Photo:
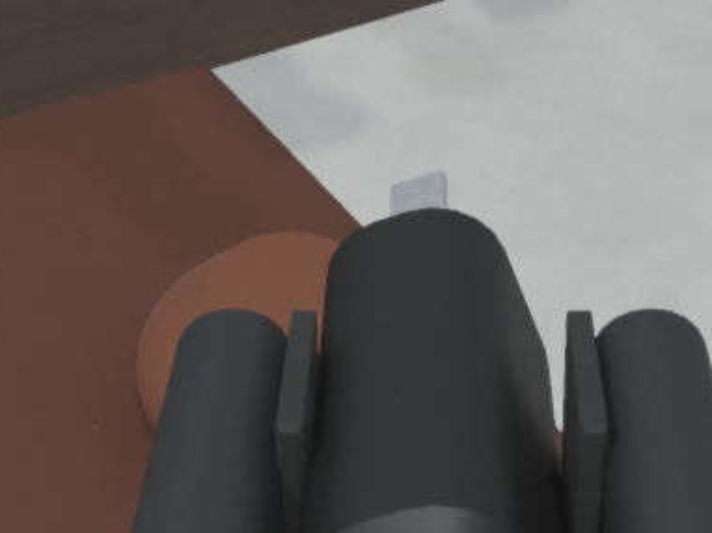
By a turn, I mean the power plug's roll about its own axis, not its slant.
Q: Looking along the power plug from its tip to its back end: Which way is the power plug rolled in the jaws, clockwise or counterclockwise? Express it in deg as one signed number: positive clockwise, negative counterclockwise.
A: 19.6
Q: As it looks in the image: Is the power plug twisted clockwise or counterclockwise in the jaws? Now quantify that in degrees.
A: Counterclockwise, 19.6°
